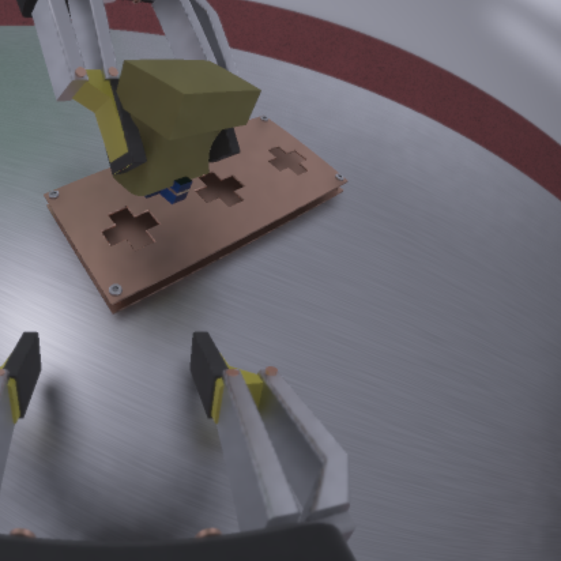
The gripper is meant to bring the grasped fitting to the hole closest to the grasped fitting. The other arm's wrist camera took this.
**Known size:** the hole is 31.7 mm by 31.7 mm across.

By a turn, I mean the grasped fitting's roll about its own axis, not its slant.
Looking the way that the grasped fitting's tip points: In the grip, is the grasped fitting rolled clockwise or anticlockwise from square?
Anticlockwise
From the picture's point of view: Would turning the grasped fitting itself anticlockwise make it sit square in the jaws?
No
